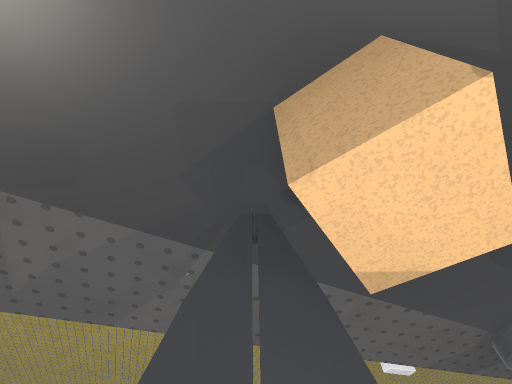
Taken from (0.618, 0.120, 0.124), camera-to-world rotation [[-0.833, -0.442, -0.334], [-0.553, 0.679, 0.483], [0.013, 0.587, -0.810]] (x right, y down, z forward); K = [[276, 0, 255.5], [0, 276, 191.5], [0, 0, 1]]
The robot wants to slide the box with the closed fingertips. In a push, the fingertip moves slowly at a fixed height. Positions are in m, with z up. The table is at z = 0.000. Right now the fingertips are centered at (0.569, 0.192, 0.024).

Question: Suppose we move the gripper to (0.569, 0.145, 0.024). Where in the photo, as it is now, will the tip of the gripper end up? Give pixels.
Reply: (320, 139)

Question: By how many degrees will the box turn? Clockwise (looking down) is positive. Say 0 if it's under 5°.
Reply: 28

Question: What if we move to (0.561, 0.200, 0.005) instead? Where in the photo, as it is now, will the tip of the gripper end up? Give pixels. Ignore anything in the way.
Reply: (259, 208)

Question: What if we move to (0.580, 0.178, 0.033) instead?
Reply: (250, 197)

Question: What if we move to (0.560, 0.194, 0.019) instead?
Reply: (268, 220)

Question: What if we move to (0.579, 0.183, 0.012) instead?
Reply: (247, 179)
